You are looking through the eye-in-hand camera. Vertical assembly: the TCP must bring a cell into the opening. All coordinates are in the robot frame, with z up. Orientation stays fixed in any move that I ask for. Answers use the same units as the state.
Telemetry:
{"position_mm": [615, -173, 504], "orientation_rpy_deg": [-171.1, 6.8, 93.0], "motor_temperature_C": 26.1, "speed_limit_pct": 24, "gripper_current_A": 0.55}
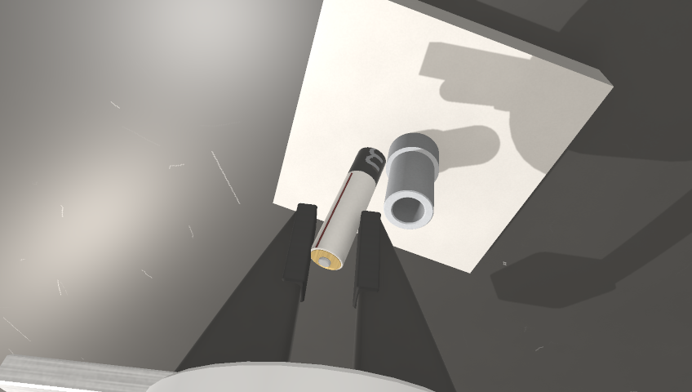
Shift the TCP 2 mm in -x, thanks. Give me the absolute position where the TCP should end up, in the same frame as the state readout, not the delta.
[613, -173, 504]
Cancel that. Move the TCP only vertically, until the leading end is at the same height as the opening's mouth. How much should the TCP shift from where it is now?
[0, 0, -2]
